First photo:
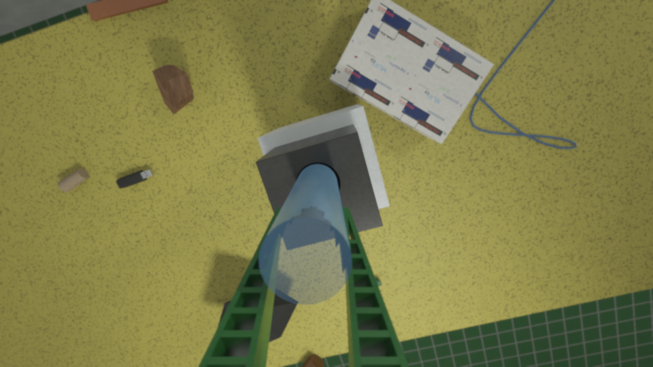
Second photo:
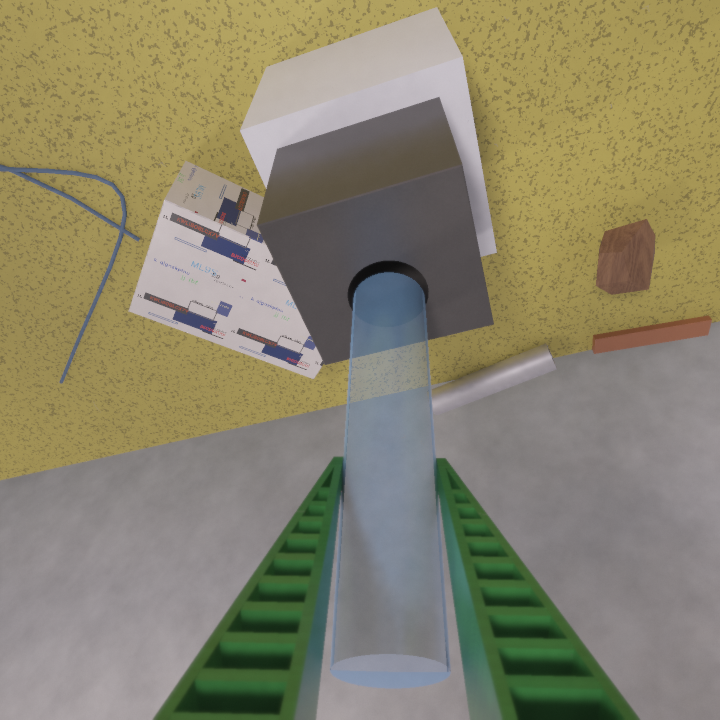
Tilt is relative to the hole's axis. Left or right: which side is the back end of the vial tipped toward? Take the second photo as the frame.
Left

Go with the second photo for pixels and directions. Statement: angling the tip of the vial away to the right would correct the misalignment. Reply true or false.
false

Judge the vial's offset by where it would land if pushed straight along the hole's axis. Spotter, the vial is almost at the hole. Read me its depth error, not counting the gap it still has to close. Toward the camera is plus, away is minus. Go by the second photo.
-0.9 mm

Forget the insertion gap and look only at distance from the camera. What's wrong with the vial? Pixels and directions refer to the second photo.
Too far from the camera.

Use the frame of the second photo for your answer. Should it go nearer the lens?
Yes

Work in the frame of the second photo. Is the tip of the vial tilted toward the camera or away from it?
toward

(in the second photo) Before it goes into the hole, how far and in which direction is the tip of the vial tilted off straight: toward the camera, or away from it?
4° toward the camera
